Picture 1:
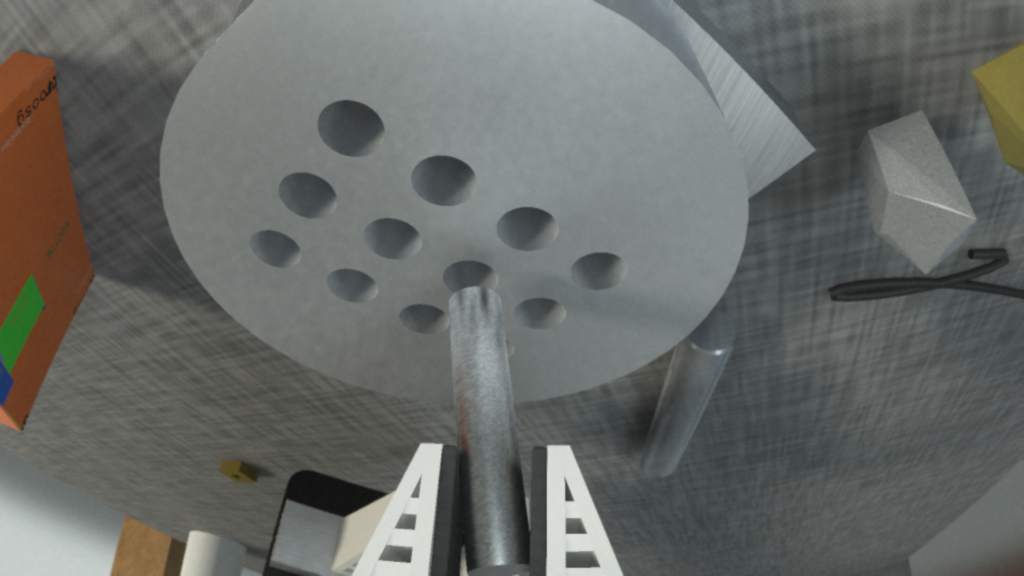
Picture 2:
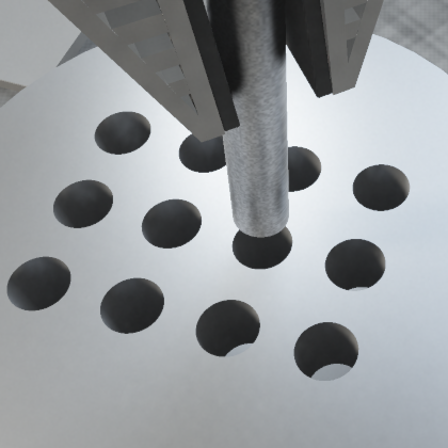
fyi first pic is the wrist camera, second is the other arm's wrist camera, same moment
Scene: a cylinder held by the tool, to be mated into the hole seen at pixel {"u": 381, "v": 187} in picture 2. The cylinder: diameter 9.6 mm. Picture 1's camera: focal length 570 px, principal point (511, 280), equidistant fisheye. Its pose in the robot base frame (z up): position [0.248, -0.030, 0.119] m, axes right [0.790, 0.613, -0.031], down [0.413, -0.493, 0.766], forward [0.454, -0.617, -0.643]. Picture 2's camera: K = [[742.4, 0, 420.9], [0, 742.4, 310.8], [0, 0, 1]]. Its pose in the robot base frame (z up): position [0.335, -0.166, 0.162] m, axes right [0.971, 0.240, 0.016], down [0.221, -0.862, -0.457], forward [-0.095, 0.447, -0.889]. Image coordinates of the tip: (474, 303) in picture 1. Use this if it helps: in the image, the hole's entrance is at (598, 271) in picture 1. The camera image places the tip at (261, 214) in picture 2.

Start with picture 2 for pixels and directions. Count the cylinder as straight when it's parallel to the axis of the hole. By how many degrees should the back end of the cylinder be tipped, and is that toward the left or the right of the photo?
8°, toward the left.
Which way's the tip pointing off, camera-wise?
Toward the camera.
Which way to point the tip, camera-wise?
Away from the camera.
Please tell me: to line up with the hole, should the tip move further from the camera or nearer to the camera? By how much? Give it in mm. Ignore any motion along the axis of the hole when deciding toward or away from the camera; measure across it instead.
further, 6.9 mm
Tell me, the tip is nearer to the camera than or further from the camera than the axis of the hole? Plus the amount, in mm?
nearer, 6.9 mm
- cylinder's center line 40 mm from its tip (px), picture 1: (494, 515)
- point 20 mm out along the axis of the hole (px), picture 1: (606, 361)
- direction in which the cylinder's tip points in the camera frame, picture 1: [-0.11, -0.76, 0.64]
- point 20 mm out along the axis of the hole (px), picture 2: (377, 113)
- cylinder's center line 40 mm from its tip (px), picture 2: (247, 21)
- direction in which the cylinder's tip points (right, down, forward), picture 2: [-0.14, 0.50, 0.85]
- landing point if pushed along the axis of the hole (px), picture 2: (267, 236)
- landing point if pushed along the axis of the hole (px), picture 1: (477, 275)
